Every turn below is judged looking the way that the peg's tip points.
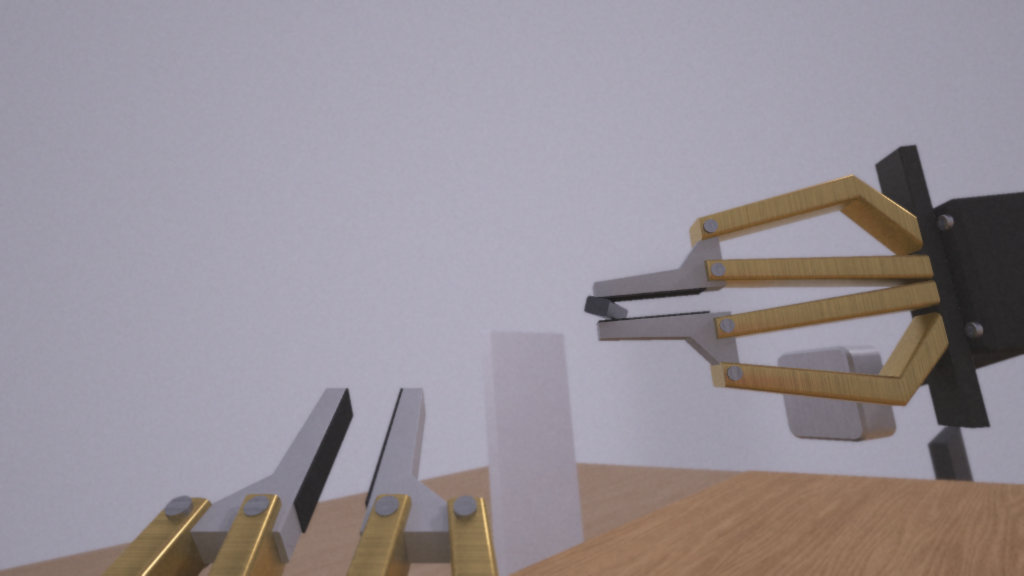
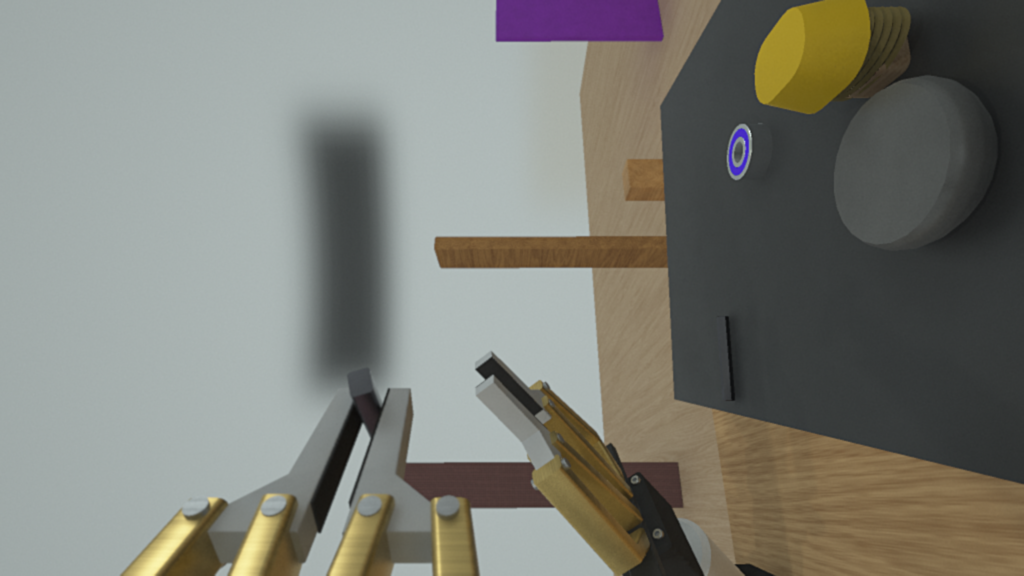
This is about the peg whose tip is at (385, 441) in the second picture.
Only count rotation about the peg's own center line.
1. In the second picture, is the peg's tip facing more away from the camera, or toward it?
Away
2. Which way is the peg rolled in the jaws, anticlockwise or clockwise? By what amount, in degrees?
Anticlockwise, 20 deg
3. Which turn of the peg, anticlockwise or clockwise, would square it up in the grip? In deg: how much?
Clockwise, 20 deg
